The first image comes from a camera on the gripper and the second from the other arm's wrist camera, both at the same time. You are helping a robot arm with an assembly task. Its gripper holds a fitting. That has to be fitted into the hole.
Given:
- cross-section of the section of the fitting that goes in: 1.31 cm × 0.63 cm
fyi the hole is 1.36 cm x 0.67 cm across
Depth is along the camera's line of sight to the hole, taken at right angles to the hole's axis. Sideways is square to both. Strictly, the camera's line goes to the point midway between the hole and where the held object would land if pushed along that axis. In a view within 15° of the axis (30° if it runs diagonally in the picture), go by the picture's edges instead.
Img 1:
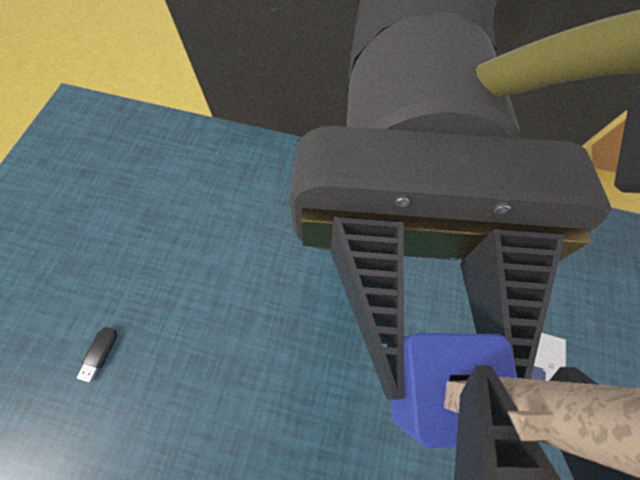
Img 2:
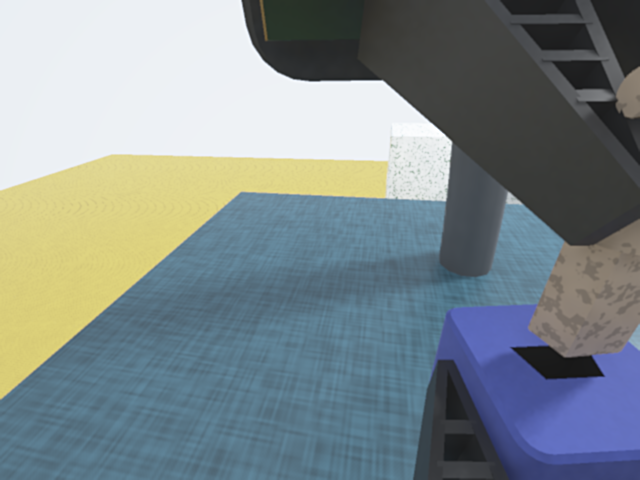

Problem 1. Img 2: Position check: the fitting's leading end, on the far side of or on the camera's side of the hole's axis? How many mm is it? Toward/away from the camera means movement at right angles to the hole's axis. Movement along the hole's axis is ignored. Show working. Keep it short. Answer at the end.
Img 2: leading end at (576, 340), hole at (560, 360)
Img 1: leading end at (465, 393), hole at (468, 387)
Let g be the gap along the axis, d the offset away from img 2's camera, and s the offset to the right in img 2
s ≈ 0.5 mm
In img 2 it looks 4.2 mm out along the axis: 0.77 g + 0.63 d = 4.2
In img 1 it looks -0.8 mm out along the axis: 0.41 g - 0.62 d - 0.66 s = -0.8
Solving: g = 3.1 mm, d = 2.8 mm
=> 2.8 mm to the far side

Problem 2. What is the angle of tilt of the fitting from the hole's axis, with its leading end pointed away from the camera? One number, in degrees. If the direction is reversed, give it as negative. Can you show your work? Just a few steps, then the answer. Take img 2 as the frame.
If it were straight, the fitting would be seen about 54° from end-on
It's seen about 54° from end-on
Its rear end leans 54 - 54 = 0°
=> 0

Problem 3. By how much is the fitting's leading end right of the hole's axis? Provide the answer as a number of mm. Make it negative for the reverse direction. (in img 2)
0.5

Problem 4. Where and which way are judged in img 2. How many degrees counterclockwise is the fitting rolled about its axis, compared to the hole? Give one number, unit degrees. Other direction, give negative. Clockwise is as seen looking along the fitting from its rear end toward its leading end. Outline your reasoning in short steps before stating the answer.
Across its leading end, its midline runs from (562, 327) to (591, 355)
Matched to the hole, that would run from (563, 327) to (590, 355)
So it's rolled about 2° counterclockwise
=> 2
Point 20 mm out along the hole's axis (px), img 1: (510, 394)
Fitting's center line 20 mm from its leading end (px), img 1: (507, 402)
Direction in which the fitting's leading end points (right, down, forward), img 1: [-0.01, 0.36, 0.93]
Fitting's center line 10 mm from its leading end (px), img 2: (602, 293)
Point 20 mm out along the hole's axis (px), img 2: (614, 260)
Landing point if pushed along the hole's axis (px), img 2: (569, 353)
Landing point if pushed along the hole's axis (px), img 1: (460, 392)

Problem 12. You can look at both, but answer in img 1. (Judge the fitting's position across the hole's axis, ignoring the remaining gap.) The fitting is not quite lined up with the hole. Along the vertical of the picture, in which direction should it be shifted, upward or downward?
Upward

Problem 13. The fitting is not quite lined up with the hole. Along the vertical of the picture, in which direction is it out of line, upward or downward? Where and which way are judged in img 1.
Downward
